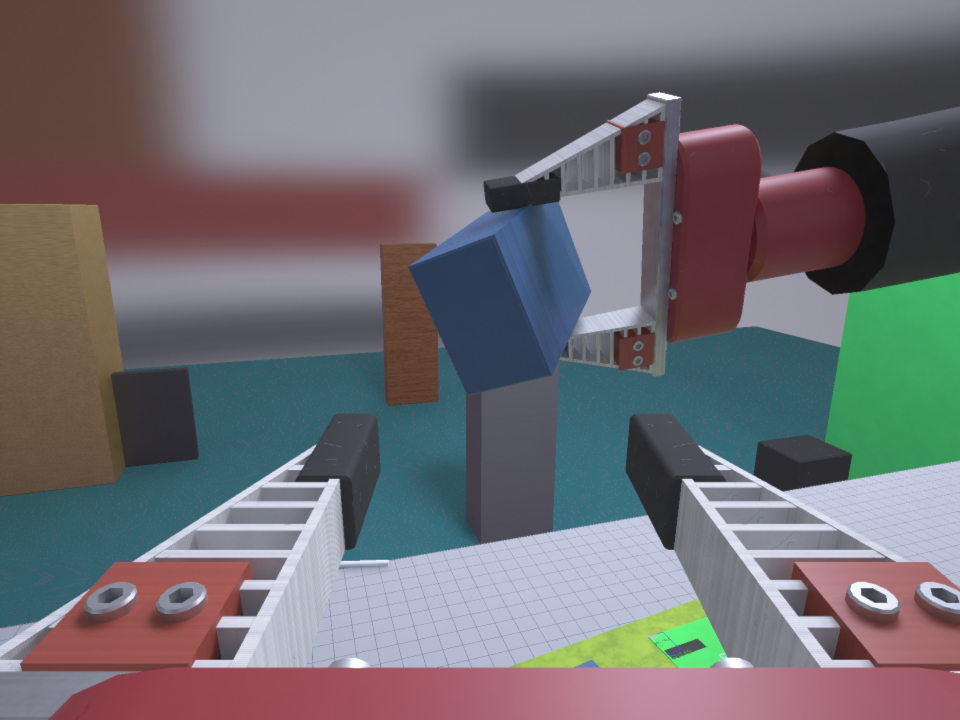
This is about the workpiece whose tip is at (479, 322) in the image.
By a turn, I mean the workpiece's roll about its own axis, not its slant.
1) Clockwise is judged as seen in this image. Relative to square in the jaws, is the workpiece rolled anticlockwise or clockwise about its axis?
Anticlockwise

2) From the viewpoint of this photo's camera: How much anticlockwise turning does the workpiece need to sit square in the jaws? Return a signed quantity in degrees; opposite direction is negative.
-19.3

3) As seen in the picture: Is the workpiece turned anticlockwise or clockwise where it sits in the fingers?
Anticlockwise
